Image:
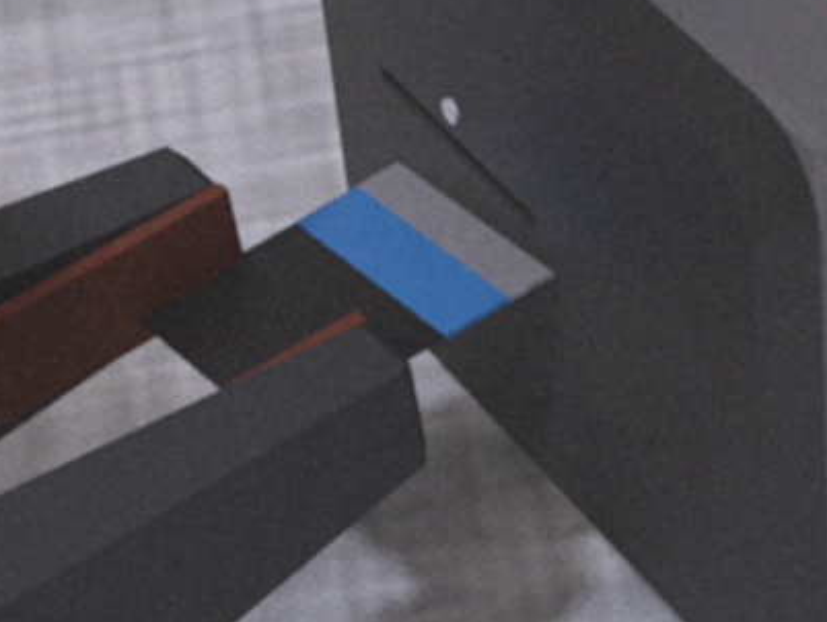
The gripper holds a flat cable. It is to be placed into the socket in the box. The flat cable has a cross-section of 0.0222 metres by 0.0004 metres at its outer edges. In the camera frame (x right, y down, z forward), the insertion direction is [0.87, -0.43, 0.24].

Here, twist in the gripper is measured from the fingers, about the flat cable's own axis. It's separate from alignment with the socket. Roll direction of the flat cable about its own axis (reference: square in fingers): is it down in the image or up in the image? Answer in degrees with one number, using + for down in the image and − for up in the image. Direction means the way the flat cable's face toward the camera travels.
-8

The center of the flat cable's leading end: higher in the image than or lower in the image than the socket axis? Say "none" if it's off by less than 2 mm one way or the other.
Lower

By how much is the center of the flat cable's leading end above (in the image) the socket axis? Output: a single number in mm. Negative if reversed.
-5.6

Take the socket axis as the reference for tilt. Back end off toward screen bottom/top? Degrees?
Toward screen bottom, 5°

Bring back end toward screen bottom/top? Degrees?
Toward screen top, 5°

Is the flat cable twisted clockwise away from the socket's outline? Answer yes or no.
No

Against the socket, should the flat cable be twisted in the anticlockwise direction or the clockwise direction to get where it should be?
clockwise

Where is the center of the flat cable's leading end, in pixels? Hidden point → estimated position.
(473, 217)

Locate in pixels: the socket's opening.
(456, 147)

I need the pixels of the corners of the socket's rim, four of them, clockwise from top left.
(381, 68), (533, 217), (535, 229), (383, 80)

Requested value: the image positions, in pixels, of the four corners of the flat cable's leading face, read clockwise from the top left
(401, 164), (548, 269), (549, 273), (402, 168)

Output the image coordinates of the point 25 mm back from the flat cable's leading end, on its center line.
(208, 371)

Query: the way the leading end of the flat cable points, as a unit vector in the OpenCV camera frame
[0.83, -0.50, 0.23]

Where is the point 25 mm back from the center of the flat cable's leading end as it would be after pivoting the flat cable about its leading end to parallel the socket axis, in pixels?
(196, 348)

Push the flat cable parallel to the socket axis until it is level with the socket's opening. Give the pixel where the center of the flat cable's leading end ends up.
(487, 211)
